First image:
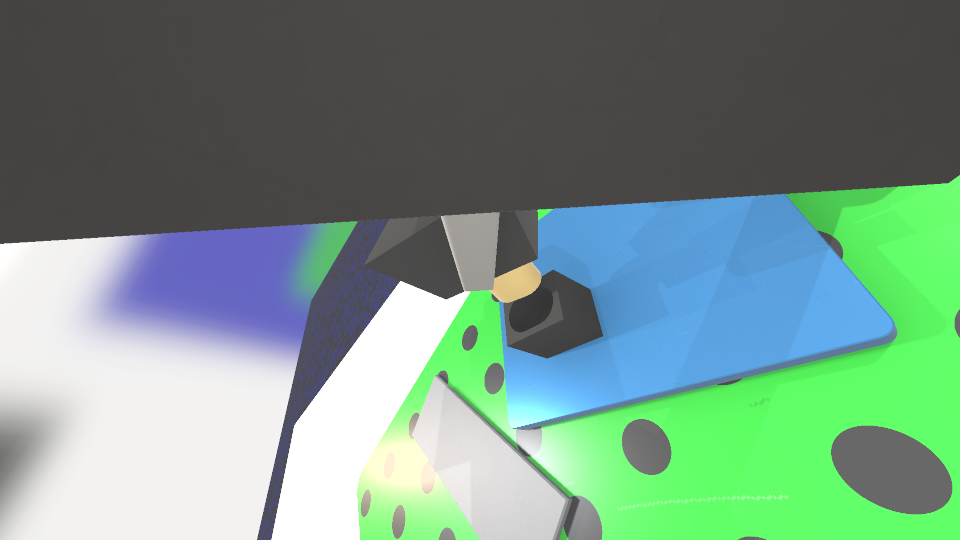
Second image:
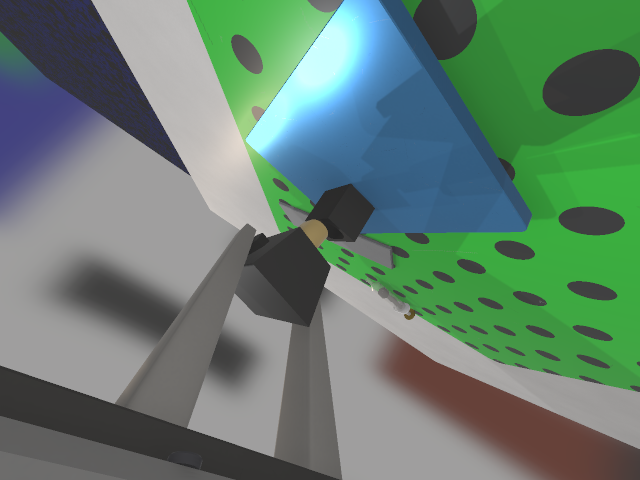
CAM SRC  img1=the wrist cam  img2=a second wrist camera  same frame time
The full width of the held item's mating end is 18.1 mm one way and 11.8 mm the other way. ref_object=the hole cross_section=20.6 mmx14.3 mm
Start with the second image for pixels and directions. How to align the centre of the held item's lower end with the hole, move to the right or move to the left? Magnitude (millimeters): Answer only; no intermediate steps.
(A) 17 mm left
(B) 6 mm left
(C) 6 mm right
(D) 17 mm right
C
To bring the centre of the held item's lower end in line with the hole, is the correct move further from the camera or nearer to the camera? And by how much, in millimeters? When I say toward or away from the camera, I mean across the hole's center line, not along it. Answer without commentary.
further, 3 mm
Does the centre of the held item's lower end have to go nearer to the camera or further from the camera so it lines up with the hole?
further
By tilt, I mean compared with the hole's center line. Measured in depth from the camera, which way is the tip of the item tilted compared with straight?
Away from the camera
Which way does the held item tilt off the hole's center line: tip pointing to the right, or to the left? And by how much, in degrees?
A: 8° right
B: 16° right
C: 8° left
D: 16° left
A
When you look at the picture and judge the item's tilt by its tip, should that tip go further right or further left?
The tip should go further left.
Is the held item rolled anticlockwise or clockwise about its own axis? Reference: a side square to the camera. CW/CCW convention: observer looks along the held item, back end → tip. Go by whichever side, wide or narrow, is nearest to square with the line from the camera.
clockwise
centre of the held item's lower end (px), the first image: (519, 286)
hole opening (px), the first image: (529, 308)
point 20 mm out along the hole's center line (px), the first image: (485, 290)
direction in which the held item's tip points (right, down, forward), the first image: [0.61, 0.62, 0.49]
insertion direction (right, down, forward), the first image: [0.77, 0.35, 0.53]
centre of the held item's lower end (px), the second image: (314, 229)
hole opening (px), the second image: (328, 230)
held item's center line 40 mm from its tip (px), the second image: (259, 288)
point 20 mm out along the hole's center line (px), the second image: (307, 263)
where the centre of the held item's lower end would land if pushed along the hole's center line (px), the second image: (319, 222)
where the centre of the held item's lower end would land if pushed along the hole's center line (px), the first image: (528, 290)
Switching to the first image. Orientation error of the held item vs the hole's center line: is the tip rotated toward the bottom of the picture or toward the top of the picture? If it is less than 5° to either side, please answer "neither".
down
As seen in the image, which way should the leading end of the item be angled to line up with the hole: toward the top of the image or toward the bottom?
top
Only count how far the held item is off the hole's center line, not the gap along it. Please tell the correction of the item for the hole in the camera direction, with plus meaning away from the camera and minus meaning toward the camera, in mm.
-4 mm
